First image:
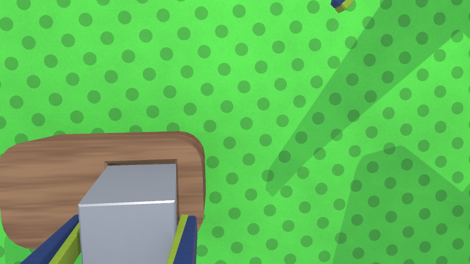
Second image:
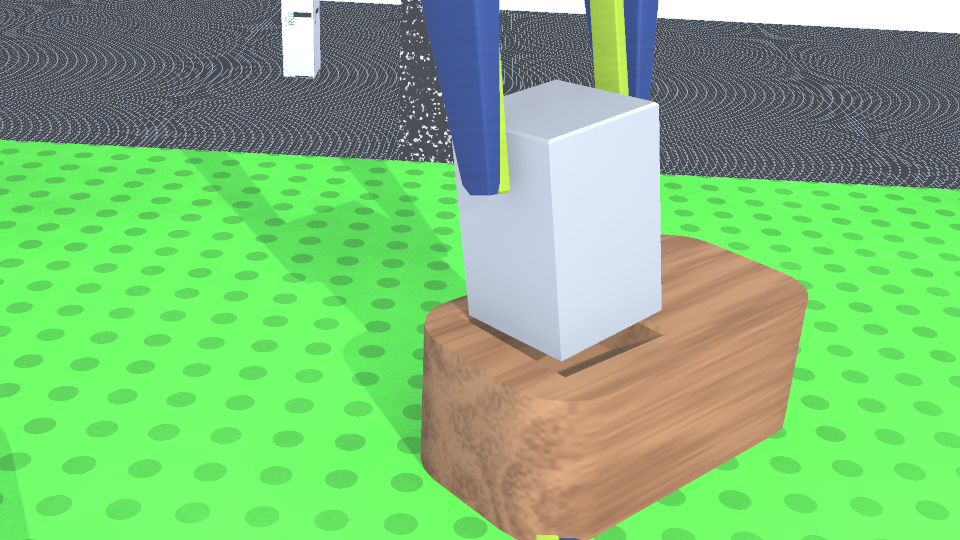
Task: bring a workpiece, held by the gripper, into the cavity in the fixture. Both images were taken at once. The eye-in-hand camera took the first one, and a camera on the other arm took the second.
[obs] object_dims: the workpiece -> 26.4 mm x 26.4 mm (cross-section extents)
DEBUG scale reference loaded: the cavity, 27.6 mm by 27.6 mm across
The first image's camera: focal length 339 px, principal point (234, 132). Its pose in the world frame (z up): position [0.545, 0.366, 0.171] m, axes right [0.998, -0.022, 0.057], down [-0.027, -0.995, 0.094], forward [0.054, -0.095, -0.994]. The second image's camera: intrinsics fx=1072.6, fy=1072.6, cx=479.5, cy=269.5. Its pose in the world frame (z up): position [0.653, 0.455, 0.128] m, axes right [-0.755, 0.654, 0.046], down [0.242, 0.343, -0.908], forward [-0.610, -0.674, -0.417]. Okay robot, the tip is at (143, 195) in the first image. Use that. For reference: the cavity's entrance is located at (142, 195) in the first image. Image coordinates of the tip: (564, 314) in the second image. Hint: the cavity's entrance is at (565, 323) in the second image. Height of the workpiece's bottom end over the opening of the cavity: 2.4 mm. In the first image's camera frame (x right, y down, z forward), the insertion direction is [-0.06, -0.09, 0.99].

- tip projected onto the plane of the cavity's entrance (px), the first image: (144, 194)
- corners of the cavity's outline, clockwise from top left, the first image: (106, 163), (174, 161), (177, 226), (110, 229)
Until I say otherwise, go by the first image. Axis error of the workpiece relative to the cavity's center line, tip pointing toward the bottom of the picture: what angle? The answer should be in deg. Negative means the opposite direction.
-4
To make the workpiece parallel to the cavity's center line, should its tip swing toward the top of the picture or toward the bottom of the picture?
down
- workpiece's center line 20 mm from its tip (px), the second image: (559, 220)
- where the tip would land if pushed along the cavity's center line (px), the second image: (563, 325)
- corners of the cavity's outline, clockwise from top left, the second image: (466, 316), (565, 281), (664, 330), (565, 373)
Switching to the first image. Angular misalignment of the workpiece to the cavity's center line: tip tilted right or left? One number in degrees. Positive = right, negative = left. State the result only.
-6
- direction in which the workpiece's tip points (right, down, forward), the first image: [-0.16, -0.17, 0.97]
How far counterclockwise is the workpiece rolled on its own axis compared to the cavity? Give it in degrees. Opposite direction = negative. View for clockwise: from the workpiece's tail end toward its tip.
-2
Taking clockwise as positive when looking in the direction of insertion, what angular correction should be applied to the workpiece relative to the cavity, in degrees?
-2°
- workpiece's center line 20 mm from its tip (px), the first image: (137, 215)
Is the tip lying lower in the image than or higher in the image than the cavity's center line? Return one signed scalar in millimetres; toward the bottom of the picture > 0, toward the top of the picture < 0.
-0.5
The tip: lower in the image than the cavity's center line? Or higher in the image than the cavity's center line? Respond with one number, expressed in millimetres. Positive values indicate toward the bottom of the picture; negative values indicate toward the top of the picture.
-0.5
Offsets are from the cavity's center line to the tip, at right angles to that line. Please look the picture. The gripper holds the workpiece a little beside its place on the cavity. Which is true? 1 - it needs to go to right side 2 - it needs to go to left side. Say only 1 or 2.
2
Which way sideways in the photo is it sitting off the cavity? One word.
right
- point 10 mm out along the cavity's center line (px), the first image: (136, 202)
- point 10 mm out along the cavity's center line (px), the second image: (569, 277)
